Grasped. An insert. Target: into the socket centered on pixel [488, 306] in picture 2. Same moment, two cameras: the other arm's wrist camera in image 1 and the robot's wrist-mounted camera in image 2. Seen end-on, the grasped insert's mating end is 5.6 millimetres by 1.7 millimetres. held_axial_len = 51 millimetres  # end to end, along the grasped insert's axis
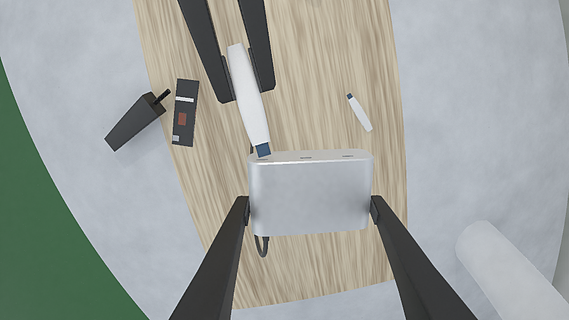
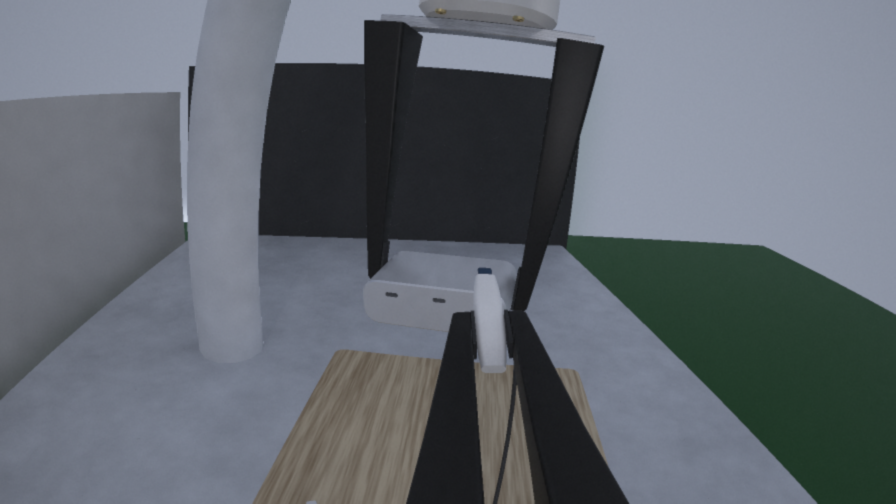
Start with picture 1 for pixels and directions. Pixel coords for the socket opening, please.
(262, 159)
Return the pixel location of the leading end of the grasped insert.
(264, 156)
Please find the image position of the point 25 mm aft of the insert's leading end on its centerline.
(249, 100)
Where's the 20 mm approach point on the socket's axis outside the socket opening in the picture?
(260, 119)
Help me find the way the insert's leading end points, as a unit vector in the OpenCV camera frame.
[0.28, 0.96, 0.02]
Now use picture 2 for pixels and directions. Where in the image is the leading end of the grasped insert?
(484, 269)
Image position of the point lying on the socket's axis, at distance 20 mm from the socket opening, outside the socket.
(479, 328)
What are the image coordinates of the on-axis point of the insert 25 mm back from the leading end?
(488, 313)
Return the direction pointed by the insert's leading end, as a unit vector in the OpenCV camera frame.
[-0.01, -0.60, 0.80]
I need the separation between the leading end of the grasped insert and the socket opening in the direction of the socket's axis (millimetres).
7.4 mm
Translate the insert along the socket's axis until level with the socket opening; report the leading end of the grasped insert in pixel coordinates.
(487, 262)
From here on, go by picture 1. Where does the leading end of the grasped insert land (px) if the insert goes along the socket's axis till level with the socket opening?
(265, 172)
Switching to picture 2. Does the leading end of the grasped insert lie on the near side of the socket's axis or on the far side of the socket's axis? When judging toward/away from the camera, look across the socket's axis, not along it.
near side
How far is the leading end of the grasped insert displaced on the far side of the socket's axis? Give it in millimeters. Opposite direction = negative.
-18.2
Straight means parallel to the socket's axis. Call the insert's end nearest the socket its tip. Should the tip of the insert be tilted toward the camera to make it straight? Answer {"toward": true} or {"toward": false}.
{"toward": false}
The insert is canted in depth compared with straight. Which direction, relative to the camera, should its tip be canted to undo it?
Away from the camera
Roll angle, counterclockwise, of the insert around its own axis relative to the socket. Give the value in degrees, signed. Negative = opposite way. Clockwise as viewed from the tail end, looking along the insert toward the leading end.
-5
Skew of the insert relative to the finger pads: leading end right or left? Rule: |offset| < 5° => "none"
none
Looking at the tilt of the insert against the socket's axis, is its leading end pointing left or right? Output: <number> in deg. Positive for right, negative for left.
-18
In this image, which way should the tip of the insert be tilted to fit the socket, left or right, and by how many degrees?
Right, 18 degrees
